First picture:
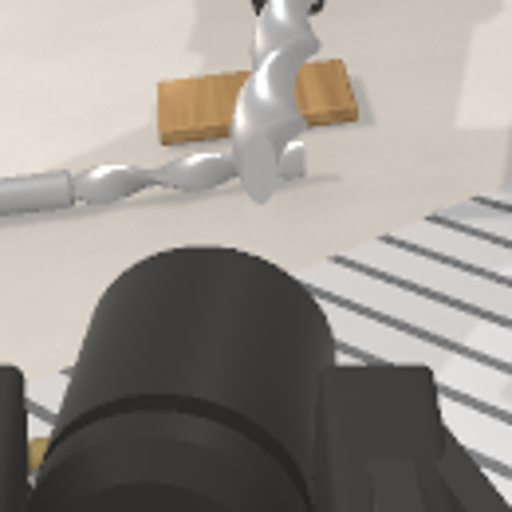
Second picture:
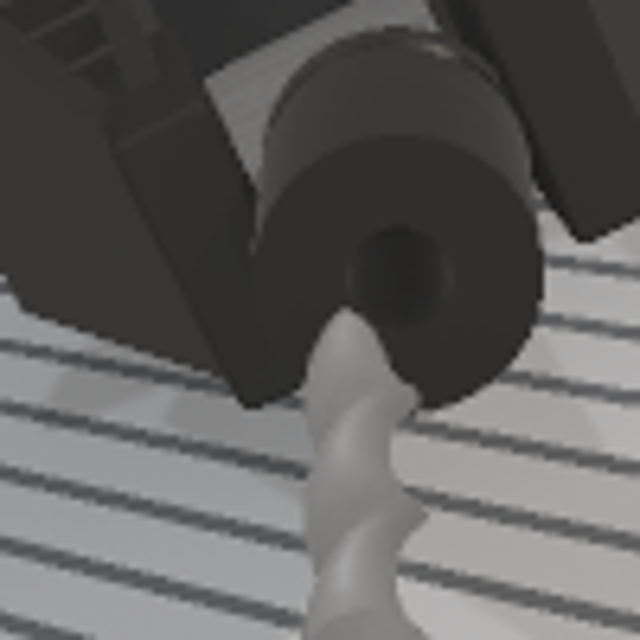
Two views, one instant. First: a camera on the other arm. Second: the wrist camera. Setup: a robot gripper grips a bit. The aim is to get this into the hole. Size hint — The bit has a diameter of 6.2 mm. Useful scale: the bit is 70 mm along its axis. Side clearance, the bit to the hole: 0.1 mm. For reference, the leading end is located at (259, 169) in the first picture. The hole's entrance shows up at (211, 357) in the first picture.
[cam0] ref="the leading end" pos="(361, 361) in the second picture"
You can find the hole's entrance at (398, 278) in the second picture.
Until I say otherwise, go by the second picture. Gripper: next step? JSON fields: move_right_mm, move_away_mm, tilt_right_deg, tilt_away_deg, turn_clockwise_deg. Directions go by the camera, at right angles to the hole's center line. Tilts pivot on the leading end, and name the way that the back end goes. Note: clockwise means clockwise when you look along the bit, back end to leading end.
{"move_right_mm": 2.3, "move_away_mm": 3.1, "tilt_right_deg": -1, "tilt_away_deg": 1, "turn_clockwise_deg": 0}
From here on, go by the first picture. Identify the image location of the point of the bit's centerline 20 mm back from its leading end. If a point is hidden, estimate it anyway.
(282, 61)
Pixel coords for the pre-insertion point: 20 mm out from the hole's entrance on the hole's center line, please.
(245, 222)
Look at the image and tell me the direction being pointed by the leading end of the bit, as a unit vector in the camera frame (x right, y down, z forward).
[-0.14, 0.62, -0.77]
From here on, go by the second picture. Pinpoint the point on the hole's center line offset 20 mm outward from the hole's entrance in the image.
(402, 401)
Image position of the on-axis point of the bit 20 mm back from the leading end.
(365, 503)
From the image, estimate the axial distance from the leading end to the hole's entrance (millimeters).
21.8 mm
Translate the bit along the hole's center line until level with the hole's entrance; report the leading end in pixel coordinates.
(360, 229)
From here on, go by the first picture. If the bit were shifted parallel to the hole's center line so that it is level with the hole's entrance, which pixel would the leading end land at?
(224, 312)
